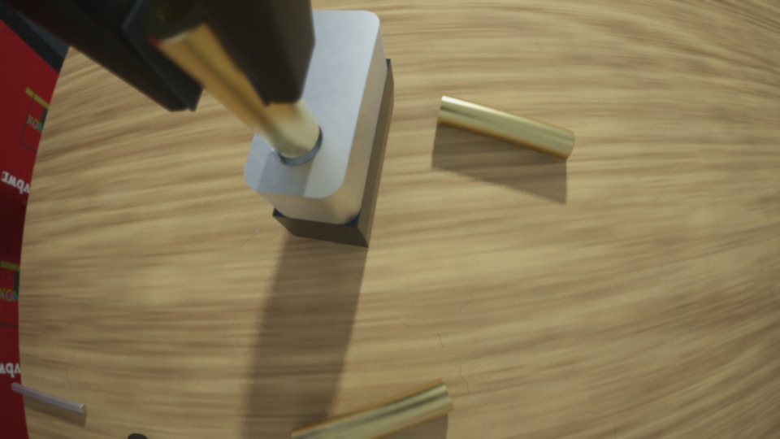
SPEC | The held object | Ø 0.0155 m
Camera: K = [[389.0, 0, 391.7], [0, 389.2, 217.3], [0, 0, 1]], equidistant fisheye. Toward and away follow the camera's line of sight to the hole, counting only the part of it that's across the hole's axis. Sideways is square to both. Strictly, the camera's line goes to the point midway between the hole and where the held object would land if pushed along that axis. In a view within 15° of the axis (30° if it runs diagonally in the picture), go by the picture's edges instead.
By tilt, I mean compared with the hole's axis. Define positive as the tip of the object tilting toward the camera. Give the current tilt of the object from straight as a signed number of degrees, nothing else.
-9
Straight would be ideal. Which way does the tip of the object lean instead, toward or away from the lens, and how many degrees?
Away from the lens, 9°
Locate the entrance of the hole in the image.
(296, 141)
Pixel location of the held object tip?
(294, 133)
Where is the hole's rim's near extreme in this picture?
(308, 159)
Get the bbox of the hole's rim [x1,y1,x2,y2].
[273, 119, 320, 164]
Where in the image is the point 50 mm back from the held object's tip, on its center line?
(223, 52)
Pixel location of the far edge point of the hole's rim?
(285, 124)
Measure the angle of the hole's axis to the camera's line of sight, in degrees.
33°
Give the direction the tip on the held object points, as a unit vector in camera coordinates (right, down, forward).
[0.05, 0.11, 0.99]
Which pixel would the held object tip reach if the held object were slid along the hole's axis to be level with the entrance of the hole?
(297, 137)
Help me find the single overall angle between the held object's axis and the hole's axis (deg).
10°
